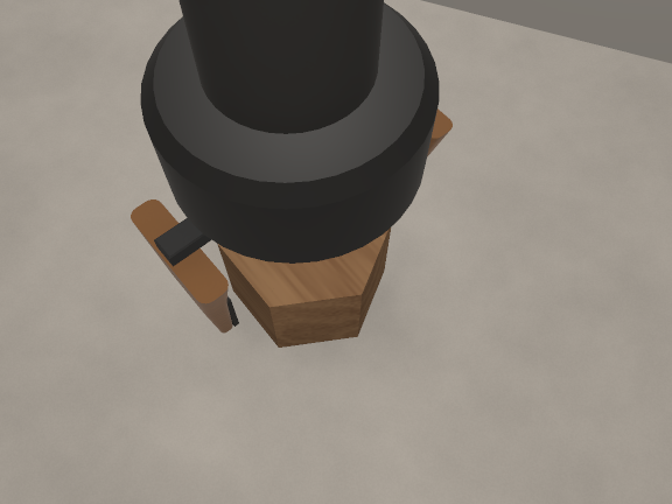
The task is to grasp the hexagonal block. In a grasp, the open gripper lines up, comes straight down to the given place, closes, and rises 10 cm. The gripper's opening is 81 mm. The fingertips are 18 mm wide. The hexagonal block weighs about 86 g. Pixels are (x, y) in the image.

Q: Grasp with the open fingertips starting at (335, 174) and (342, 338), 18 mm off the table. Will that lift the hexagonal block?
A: Yes
